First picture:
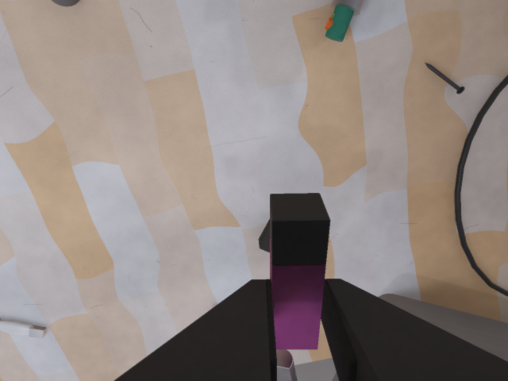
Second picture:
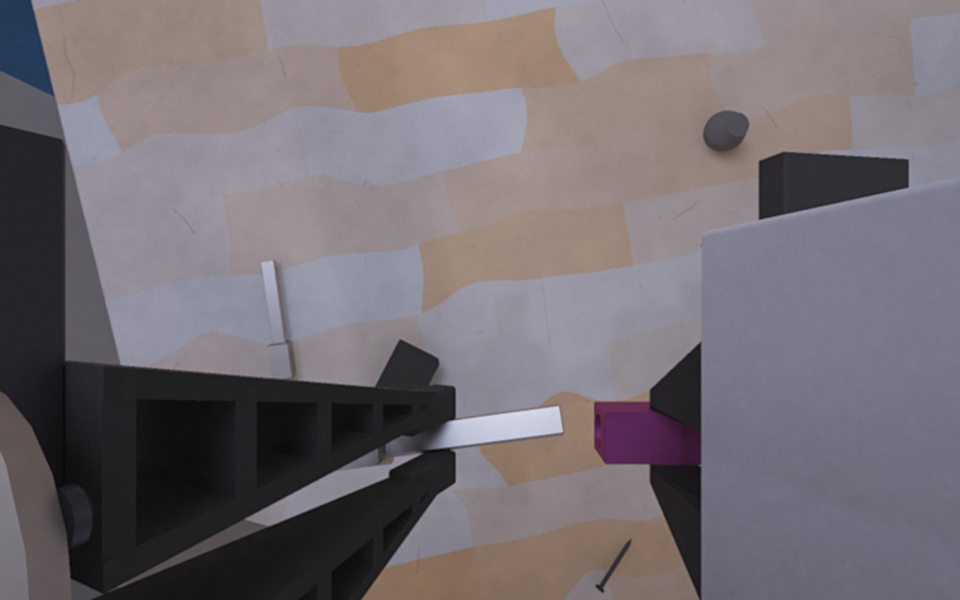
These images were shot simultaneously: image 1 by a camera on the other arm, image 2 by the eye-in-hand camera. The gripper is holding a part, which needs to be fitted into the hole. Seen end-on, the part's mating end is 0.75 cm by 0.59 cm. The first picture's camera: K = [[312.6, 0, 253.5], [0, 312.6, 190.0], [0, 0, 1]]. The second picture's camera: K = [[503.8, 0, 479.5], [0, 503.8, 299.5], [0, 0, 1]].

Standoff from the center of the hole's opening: 9.6 mm
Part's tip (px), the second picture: (561, 419)
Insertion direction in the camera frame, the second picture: [1.00, 0.00, -0.03]
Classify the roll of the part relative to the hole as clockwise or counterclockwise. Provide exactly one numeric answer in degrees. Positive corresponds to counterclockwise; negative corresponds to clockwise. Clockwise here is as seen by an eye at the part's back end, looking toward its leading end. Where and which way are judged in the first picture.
17
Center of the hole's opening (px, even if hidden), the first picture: (292, 331)
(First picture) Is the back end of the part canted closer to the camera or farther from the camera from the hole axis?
Farther
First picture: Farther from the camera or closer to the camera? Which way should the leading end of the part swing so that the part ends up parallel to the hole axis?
Farther
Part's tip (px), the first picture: (280, 359)
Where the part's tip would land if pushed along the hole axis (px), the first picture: (281, 337)
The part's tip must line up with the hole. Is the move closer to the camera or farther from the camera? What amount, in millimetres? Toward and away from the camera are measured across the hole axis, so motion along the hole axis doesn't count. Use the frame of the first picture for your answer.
2.6 mm farther
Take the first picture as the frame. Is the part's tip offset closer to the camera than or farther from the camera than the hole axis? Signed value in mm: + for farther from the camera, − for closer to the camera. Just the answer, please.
-2.6
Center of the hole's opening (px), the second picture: (598, 431)
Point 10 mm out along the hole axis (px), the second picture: (558, 430)
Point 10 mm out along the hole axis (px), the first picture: (291, 353)
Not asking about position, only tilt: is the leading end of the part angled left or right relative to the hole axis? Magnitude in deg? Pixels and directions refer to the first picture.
8° left
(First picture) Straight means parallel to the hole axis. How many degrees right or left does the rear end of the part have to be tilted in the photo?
8° left.
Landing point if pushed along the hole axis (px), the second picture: (600, 419)
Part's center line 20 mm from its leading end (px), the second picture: (482, 430)
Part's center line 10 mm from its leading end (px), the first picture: (284, 378)
